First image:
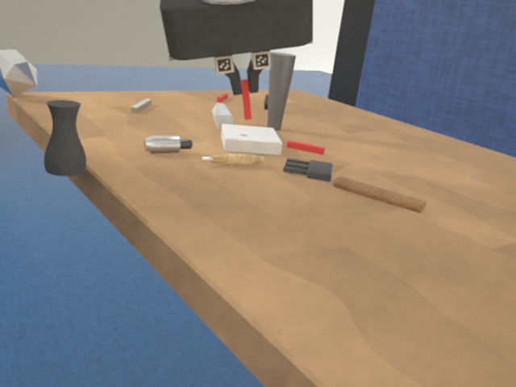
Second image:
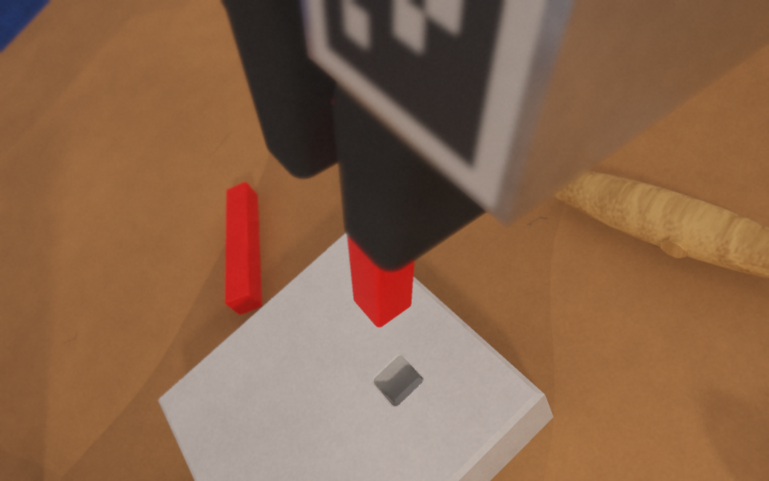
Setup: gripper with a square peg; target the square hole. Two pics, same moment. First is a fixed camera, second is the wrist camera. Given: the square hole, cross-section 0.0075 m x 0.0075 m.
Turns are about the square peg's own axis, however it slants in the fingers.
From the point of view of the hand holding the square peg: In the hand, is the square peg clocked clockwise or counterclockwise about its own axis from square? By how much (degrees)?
0 degrees
